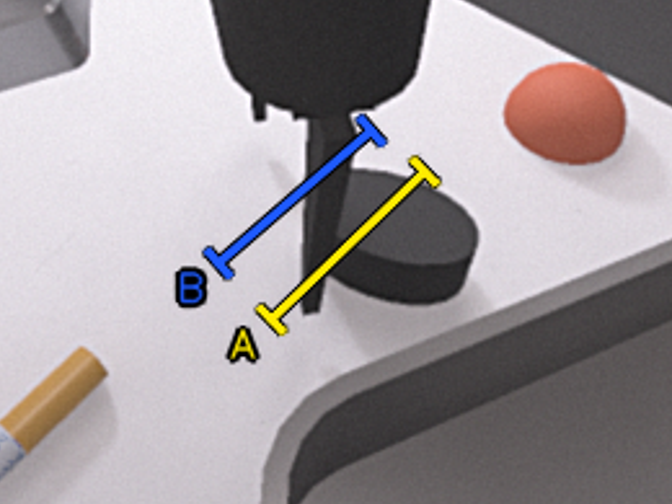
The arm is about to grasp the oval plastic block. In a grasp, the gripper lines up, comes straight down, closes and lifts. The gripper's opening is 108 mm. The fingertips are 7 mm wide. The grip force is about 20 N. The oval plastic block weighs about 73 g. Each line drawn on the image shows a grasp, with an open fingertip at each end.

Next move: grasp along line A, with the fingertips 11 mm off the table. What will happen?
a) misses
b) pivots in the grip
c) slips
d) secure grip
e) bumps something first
d
